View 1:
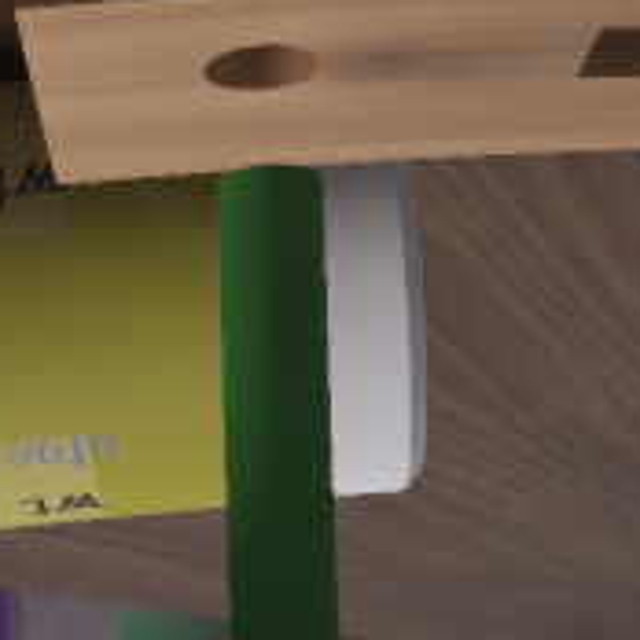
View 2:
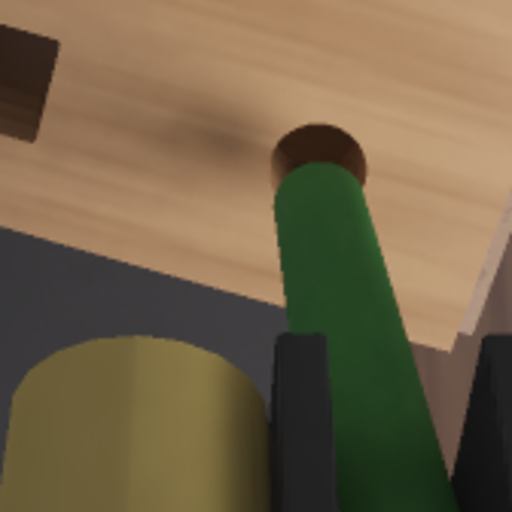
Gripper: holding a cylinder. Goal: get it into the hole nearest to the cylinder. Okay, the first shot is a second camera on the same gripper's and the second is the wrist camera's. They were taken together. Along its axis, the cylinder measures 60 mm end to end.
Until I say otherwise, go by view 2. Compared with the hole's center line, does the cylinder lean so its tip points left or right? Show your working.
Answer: Tip at (319, 206)
30 mm back along its center line: (358, 391)
If it were straight, that would be at (327, 392)
The difference has a component of 31.7 px right
At about 18.26 px/mm, that's 31.7 / 18.26 = 1.7 mm
Its back end leans asin(1.7 / 30) = 3° that way, so its tip points left
Final answer: Left
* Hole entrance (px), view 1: (262, 68)
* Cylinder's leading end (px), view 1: (271, 180)
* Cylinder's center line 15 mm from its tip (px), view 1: (277, 405)
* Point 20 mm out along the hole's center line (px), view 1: (286, 357)
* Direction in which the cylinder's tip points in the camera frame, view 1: [-0.05, -1.00, 0.07]
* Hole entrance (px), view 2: (317, 170)
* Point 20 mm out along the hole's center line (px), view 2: (322, 266)
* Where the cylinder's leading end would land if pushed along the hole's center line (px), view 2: (317, 171)
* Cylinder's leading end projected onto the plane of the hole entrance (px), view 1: (262, 68)
